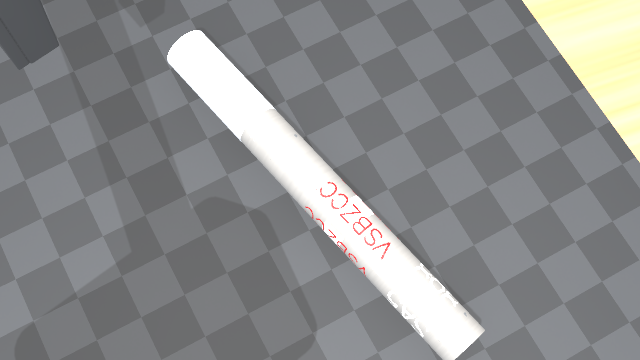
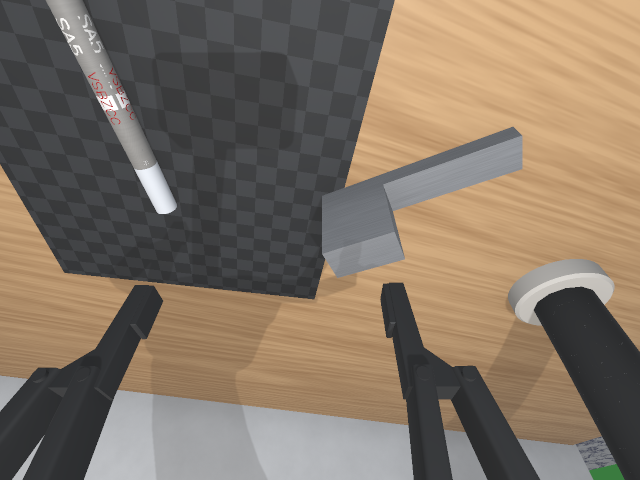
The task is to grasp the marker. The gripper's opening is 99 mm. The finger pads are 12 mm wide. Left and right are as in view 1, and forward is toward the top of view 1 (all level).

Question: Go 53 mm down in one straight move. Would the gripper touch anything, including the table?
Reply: No
